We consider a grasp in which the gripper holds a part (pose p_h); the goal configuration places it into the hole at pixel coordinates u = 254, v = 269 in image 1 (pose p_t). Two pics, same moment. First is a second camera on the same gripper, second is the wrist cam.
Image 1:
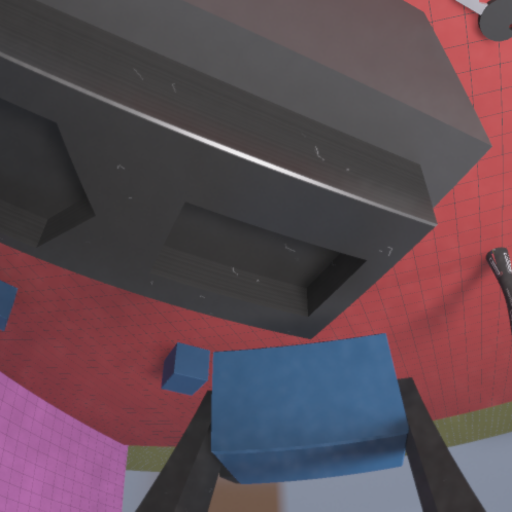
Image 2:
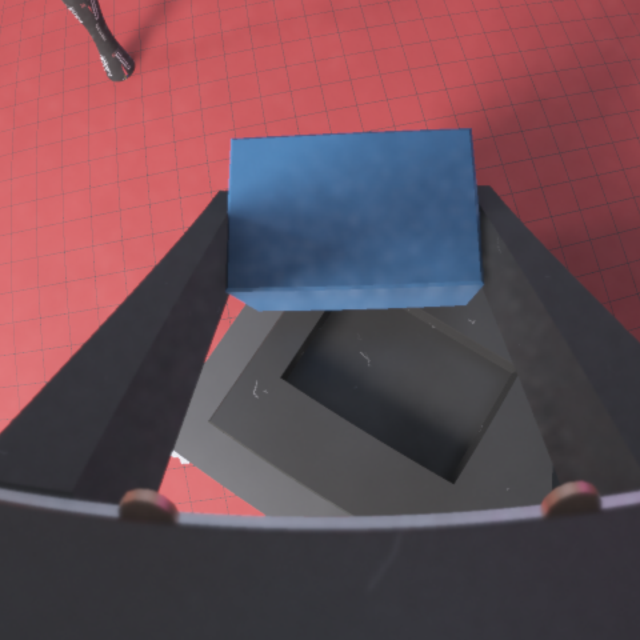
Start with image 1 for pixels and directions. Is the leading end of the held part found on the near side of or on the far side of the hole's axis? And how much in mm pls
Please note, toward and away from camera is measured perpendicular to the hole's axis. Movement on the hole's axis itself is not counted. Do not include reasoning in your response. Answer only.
30.6 mm to the far side

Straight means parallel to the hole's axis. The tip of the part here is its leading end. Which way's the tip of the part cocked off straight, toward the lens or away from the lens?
Away

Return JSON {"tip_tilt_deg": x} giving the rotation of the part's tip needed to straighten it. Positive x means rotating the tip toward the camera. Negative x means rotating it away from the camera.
{"tip_tilt_deg": 5}

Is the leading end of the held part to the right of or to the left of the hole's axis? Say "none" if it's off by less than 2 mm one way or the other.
right

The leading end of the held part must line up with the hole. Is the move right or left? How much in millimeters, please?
15.5 mm left

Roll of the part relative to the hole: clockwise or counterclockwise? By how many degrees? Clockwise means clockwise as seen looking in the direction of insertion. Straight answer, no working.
33° counterclockwise
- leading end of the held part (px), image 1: [304, 368]
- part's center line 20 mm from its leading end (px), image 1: [310, 422]
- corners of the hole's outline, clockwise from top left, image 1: [185, 201], [367, 260], [308, 317], [149, 273]
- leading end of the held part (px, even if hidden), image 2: [359, 244]
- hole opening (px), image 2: [402, 375]
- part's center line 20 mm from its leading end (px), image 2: [355, 224]
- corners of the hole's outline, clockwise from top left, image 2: [352, 268], [521, 368], [454, 484], [279, 377]
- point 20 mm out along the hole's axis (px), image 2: [408, 366]
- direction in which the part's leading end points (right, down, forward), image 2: [0.07, 0.30, 0.95]
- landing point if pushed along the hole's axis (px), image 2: [359, 264]
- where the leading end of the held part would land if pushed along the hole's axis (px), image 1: [302, 318]

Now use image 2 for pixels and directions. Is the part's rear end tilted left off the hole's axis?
yes

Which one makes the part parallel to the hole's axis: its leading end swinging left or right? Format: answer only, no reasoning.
left
